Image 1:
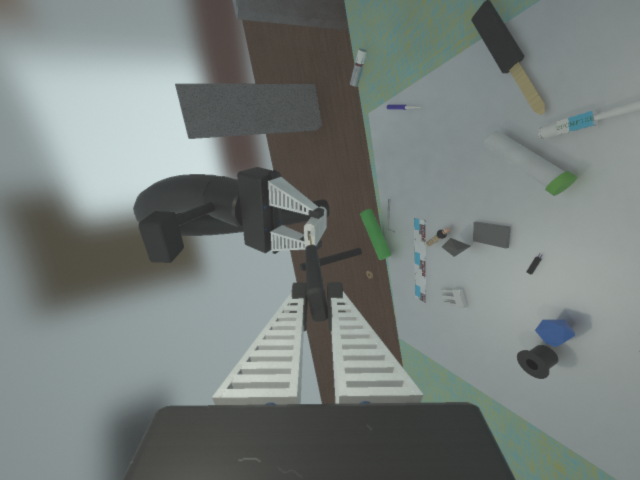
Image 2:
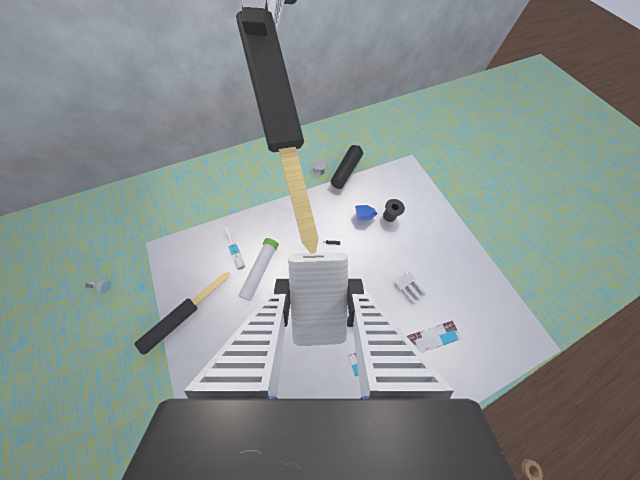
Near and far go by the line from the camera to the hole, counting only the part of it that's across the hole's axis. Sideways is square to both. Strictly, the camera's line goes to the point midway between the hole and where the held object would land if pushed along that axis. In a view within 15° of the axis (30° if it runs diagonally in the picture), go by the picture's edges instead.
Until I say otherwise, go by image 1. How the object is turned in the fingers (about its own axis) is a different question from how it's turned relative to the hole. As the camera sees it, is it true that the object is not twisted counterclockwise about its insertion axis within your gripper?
No

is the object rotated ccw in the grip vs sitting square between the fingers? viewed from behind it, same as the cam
yes

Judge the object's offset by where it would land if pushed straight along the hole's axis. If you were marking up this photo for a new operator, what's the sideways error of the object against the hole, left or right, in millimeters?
Right, 1.8 mm

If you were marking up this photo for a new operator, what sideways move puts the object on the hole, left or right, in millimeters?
Left, 1.8 mm

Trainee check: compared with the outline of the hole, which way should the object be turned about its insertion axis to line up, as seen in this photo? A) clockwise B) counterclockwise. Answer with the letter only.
A

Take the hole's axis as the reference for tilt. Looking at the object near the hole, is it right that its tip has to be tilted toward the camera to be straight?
Yes

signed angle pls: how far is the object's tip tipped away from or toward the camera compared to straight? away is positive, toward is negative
+20°

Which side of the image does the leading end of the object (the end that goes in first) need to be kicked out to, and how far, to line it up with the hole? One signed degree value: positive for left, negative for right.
-10°
